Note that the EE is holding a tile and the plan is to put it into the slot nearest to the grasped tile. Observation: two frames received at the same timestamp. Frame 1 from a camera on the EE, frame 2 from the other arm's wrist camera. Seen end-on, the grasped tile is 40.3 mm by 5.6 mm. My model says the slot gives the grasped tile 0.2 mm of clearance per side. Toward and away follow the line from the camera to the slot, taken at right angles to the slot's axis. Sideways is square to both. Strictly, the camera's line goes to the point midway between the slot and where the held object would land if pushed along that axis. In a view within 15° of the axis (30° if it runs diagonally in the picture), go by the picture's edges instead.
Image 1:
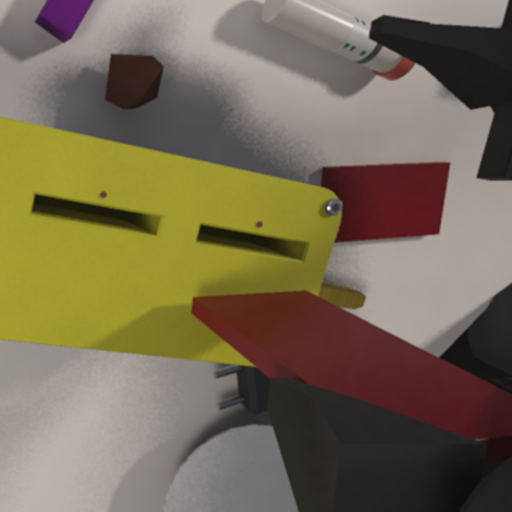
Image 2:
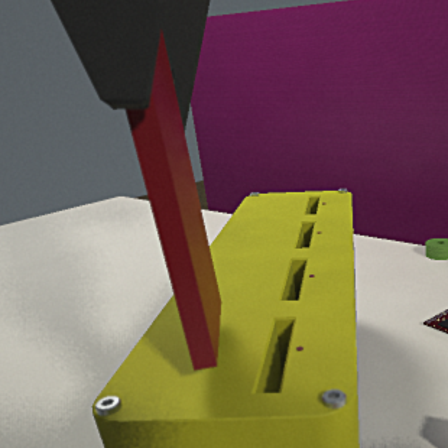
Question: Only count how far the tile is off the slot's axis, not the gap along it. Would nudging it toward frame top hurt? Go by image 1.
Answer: No

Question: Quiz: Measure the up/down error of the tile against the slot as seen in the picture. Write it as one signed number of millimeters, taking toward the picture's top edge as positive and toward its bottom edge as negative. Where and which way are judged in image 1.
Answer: -17.6 mm

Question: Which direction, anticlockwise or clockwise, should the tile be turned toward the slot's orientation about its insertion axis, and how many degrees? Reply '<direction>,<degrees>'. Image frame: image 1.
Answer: clockwise,11

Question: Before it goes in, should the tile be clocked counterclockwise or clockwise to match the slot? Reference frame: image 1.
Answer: clockwise

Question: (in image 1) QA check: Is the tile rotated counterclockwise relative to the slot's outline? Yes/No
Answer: Yes

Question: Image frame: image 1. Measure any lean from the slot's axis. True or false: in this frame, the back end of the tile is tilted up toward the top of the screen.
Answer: False
